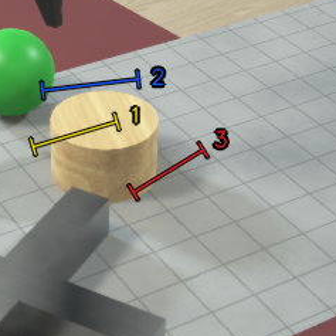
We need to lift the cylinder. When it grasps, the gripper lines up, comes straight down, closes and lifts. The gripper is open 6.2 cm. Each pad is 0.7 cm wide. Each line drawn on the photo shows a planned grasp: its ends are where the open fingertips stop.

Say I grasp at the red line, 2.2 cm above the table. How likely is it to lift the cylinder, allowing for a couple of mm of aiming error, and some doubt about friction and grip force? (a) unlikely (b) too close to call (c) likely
a
